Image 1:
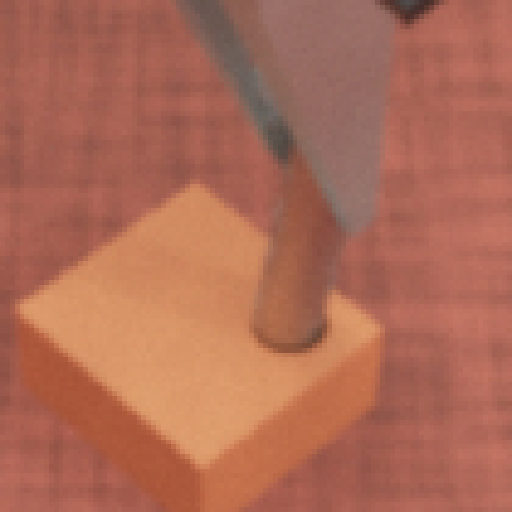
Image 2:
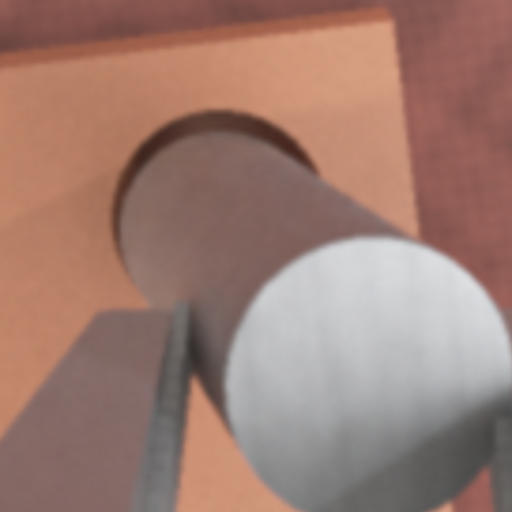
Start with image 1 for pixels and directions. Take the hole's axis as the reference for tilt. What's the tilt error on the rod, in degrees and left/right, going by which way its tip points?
6° left
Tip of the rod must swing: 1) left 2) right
2
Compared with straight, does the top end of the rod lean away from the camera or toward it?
toward
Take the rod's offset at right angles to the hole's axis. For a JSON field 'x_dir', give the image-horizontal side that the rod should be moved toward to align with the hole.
right
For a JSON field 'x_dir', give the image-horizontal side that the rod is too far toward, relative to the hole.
left
